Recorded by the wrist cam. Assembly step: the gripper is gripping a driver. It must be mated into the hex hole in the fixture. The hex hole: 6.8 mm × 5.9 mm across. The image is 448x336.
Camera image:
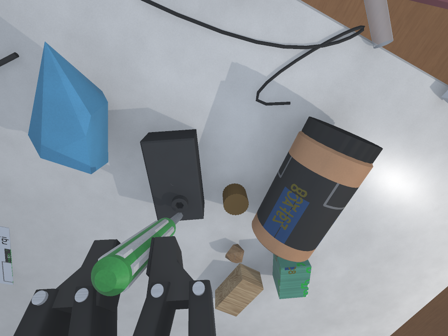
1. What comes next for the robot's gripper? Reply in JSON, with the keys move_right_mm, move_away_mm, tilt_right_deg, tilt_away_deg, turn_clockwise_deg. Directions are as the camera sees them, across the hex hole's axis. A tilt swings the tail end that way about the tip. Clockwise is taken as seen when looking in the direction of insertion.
{"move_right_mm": -2.1, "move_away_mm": -6.7, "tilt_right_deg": 10, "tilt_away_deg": 24, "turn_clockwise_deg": -2}
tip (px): (179, 215)
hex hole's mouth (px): (179, 205)
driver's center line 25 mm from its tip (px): (172, 222)
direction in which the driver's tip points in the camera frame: [0.02, 0.02, 1.00]
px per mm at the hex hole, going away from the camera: 1.0
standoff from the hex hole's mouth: 4.0 mm
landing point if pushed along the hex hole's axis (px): (180, 212)
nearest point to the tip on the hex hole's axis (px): (178, 208)
